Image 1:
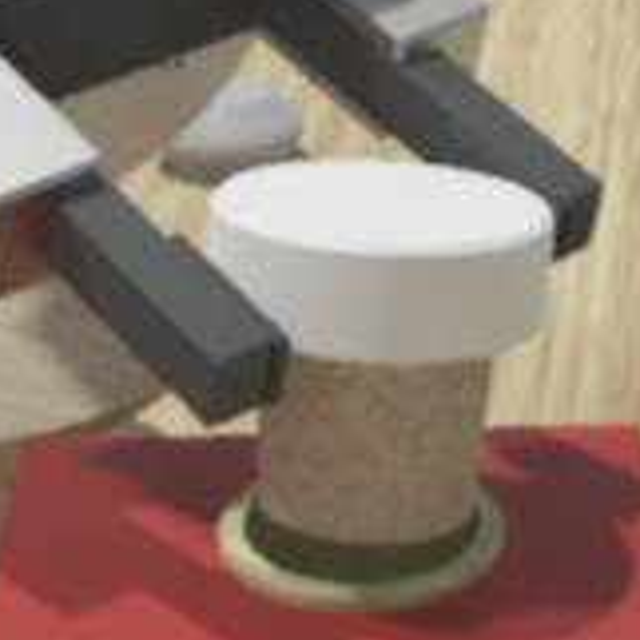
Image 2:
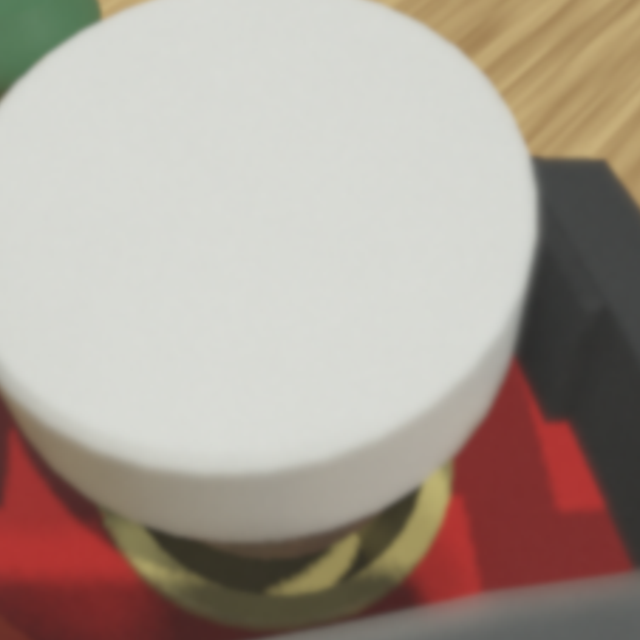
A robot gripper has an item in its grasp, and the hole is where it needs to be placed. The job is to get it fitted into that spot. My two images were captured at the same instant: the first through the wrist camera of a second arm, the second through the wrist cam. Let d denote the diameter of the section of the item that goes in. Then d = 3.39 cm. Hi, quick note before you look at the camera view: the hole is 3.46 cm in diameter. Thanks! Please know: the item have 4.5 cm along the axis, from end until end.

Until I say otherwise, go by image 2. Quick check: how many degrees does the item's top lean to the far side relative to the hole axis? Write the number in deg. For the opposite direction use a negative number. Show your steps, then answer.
If it were straight, the item would be seen about 28° from end-on
It's seen about 25° from end-on
Its top leans 28 - 25 = 3° to the near side, so its bottom points to the far side
So: -3
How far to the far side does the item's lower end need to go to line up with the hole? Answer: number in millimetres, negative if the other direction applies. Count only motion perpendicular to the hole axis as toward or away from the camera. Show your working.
Image 2: bottom at (275, 425), hole at (274, 451)
Image 1: bottom at (365, 500), hole at (361, 521)
Let g be the gap along the axis, d the offset away from image 2's camera, and s the offset to the right in image 2
s ≈ -0.3 mm
In image 2 it looks 2.8 mm out along the axis: 0.45 g + 0.89 d = 2.8
In image 1 it looks 3.1 mm out along the axis: 0.87 g - 0.44 d - 0.23 s = 3.1
Solving: g = 4.0 mm, d = 1.1 mm
So: -1.1
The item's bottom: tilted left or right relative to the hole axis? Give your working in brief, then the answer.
Bottom at (275, 425)
30 mm back along its center line: (250, 283)
If it were straight, that would be at (296, 267)
The difference has a component of 42.5 px left
At about 11.24 px/mm, that's 42.5 / 11.24 = 3.8 mm
Its top leans asin(3.8 / 30) = 7° that way, so its bottom points right
So: right
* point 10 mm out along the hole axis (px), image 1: (359, 460)
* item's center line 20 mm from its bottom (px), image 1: (373, 368)
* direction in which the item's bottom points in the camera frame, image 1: [-0.05, 0.96, 0.26]
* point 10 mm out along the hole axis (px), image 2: (280, 408)
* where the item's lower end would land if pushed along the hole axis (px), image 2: (272, 442)
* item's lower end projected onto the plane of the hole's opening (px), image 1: (366, 524)
